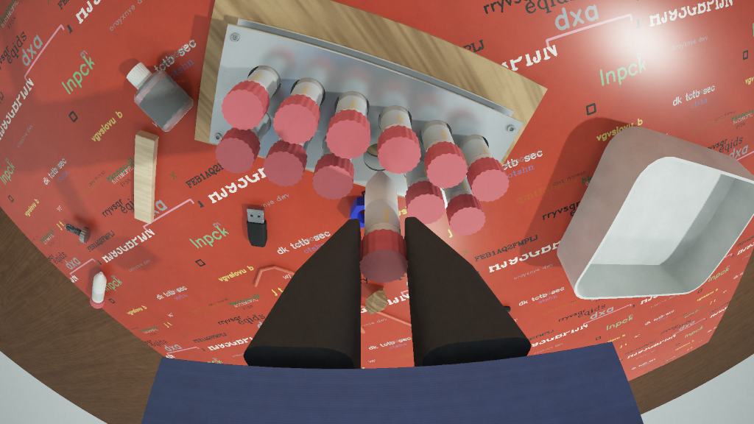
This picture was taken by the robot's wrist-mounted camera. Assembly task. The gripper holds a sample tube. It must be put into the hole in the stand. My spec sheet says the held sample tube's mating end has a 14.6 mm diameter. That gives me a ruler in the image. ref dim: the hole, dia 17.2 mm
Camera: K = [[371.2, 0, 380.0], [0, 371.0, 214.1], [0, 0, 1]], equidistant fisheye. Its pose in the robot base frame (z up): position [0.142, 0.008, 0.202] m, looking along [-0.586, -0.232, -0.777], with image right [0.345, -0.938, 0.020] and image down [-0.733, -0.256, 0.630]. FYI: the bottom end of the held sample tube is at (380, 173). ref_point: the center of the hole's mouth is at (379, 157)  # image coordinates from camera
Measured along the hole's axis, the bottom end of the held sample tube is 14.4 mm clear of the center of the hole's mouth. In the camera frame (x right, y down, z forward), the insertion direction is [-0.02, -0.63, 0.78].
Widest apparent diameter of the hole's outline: 32 px
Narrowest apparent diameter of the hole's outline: 28 px
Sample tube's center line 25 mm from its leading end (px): (381, 204)
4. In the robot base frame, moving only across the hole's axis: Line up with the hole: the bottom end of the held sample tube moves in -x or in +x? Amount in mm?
+x, 0.9 mm
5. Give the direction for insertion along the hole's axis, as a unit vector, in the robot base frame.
[0.00, 0.00, -1.00]
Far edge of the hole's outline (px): (379, 171)
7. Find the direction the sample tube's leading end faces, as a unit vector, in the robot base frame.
[0.00, 0.00, -1.00]
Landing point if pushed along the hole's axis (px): (379, 159)
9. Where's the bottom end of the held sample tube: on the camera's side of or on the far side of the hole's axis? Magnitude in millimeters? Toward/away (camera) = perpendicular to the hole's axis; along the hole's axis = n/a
Far side, 1.0 mm
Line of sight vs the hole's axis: 30.2°
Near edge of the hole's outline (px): (378, 143)
